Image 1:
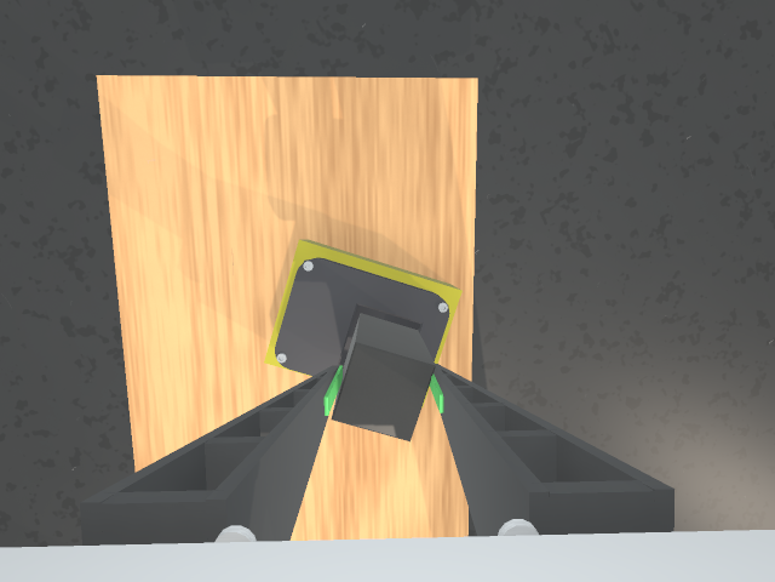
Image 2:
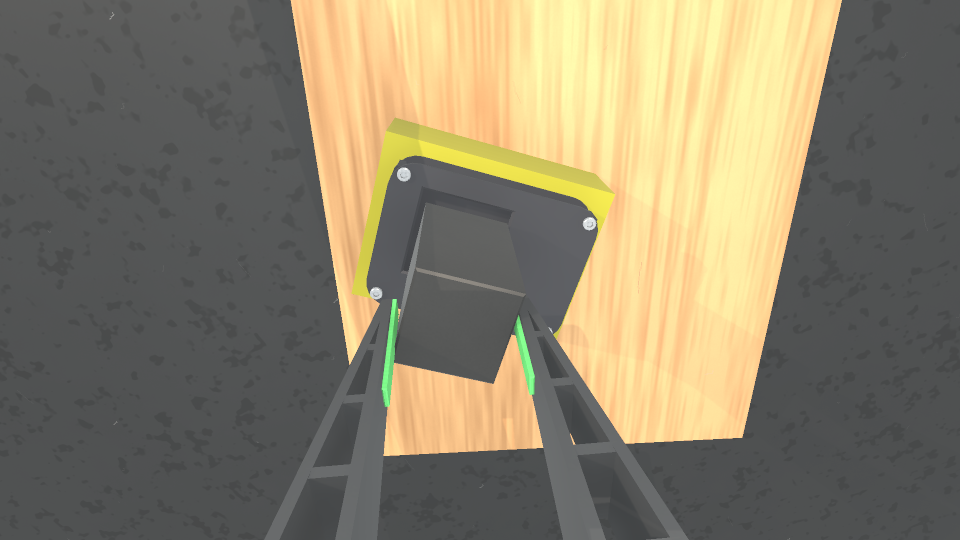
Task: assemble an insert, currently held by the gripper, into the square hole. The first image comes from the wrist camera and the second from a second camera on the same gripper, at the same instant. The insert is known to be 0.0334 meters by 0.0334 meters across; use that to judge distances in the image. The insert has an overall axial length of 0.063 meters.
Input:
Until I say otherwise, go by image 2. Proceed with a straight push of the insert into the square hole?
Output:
Yes. It's lined up and straight, so slide it straight in.

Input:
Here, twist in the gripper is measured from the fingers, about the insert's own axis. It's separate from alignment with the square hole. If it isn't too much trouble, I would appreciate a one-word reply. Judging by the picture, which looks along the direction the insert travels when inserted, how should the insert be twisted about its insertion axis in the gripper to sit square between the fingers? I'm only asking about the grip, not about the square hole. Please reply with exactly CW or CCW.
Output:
CCW
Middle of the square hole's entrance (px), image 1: (379, 345)
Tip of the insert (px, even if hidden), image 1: (380, 349)
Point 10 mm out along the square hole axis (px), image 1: (379, 350)
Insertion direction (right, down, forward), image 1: [-0.04, -0.13, 0.99]
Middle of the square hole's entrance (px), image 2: (456, 242)
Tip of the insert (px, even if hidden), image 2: (456, 249)
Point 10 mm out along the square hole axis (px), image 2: (456, 251)
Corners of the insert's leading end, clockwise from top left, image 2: (427, 204), (504, 224), (482, 292), (409, 274)
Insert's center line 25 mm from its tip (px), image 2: (456, 276)
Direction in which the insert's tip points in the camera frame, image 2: [-0.03, -0.41, 0.91]
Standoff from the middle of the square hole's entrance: 7.9 mm
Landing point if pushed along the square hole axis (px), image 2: (456, 242)
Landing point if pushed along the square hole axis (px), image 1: (380, 345)
